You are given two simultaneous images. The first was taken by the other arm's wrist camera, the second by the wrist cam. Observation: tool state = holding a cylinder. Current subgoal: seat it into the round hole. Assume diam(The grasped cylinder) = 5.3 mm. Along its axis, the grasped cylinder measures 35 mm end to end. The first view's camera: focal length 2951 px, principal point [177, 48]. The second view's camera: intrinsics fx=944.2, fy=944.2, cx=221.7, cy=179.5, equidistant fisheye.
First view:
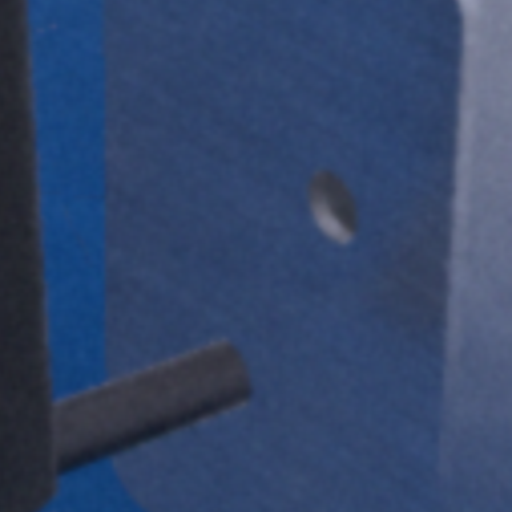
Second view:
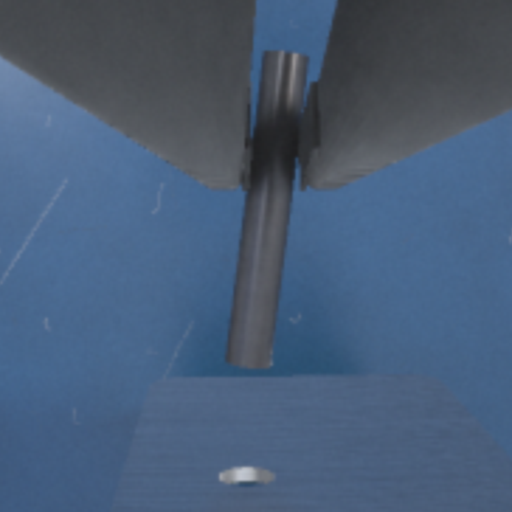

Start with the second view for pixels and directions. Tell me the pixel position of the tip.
[247, 363]
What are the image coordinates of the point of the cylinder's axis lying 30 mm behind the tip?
[280, 101]
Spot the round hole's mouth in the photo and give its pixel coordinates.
[247, 476]
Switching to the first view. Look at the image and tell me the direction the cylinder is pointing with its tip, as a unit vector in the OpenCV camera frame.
[0.85, -0.27, 0.45]
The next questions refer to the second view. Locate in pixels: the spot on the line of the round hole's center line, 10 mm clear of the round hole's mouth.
[247, 385]
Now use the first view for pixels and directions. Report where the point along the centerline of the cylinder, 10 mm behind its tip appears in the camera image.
[121, 414]
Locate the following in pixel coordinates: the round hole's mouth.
[332, 205]
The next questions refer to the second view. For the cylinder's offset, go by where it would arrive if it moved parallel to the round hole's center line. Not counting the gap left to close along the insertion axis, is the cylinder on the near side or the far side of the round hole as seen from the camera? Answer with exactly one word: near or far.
far
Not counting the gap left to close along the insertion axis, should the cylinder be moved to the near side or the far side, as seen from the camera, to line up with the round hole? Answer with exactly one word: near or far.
near
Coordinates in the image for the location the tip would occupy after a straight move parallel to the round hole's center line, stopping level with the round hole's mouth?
[247, 442]
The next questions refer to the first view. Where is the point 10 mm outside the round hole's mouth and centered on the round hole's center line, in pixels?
[233, 248]
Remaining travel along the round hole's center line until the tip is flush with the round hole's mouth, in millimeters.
9.6 mm
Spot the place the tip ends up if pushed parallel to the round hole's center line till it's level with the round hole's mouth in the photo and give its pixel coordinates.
[325, 330]
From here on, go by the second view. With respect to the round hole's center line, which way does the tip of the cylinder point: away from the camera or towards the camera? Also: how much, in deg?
Towards, 2°
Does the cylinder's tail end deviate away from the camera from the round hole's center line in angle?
Yes
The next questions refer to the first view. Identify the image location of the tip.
[232, 372]
